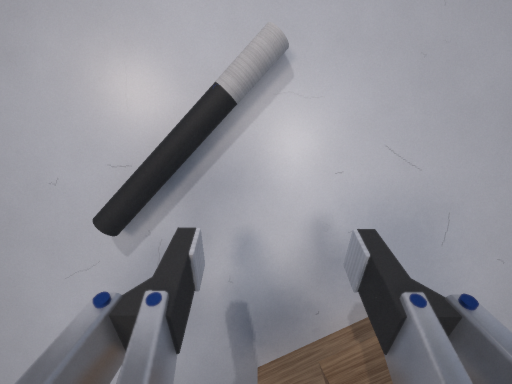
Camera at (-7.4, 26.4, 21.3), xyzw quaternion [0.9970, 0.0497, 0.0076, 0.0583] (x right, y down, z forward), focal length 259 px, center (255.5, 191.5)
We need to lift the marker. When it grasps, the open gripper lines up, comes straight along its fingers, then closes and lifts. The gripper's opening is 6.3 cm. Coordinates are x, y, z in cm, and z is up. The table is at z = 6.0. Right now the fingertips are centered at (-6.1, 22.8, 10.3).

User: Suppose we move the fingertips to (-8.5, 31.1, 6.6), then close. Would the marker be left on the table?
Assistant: No.

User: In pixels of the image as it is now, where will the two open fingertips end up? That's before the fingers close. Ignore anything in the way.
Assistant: (183, 72) and (300, 73)

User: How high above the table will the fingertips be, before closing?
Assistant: 0.6 cm

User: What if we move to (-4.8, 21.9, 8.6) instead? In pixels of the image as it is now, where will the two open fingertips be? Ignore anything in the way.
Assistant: (234, 255) and (358, 256)

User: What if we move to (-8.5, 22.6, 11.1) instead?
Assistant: (137, 253) and (294, 254)

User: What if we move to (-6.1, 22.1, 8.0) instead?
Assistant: (210, 246) and (329, 247)

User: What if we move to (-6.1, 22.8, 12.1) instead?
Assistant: (193, 262) and (365, 263)

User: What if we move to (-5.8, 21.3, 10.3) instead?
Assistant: (205, 280) and (347, 281)
